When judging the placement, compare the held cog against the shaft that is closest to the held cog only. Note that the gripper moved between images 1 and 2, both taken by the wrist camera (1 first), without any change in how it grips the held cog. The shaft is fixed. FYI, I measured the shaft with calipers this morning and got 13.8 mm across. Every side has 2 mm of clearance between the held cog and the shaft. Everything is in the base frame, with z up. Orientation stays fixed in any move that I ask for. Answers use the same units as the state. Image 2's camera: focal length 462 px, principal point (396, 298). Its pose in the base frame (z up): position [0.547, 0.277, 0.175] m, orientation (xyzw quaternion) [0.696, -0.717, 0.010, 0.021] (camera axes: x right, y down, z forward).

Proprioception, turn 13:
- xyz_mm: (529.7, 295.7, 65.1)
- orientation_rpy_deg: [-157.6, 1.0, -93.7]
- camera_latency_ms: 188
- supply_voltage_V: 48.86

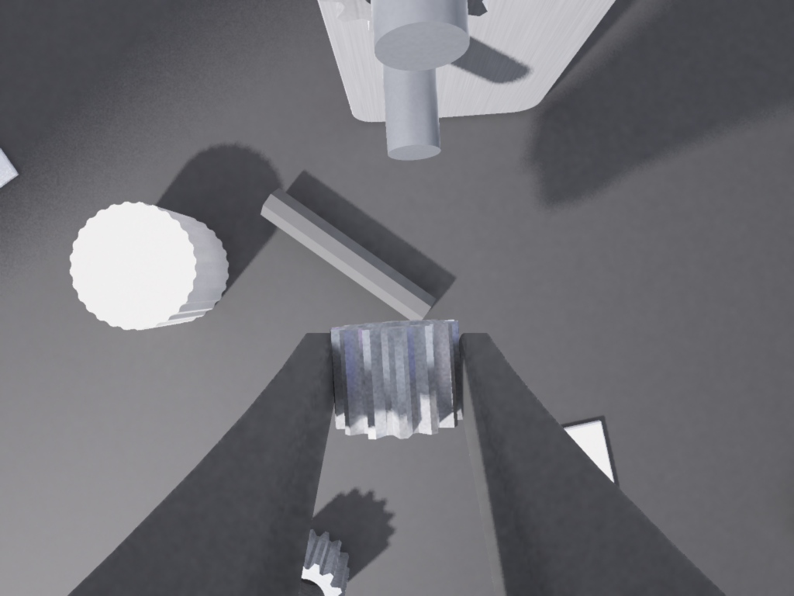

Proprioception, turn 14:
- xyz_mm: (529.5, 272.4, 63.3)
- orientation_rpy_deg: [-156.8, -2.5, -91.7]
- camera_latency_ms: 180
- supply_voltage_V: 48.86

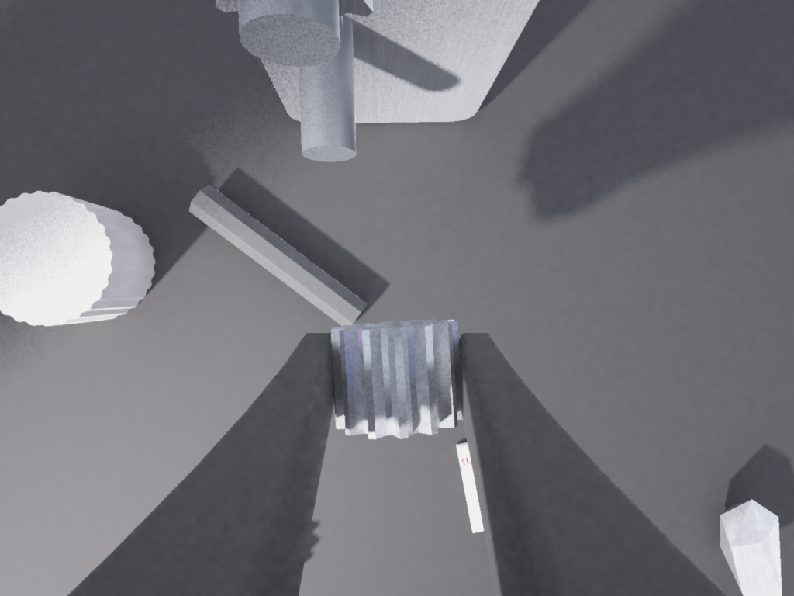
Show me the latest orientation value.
[-156.8, -2.5, -91.7]
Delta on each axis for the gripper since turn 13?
(-0.2, -23.3, -1.8)
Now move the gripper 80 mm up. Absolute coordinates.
(529.5, 272.4, 143.3)
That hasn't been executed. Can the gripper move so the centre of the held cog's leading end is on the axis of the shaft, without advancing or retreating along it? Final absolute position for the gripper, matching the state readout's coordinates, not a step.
(529.5, 287.3, 53.7)
